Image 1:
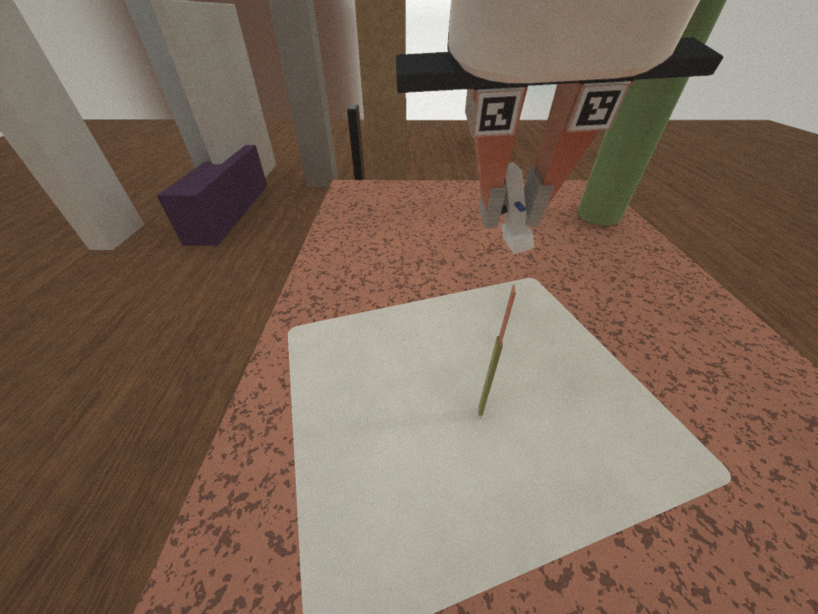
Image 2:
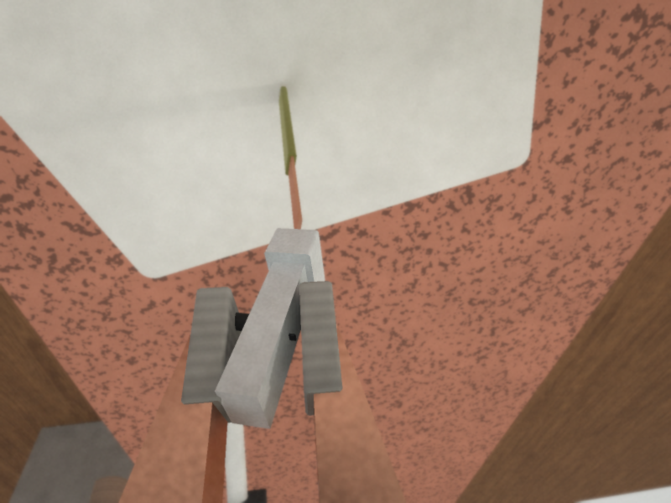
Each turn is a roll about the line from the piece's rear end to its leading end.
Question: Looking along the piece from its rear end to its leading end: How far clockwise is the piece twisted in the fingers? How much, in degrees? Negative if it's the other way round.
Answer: -6
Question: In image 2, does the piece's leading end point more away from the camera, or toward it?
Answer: Away
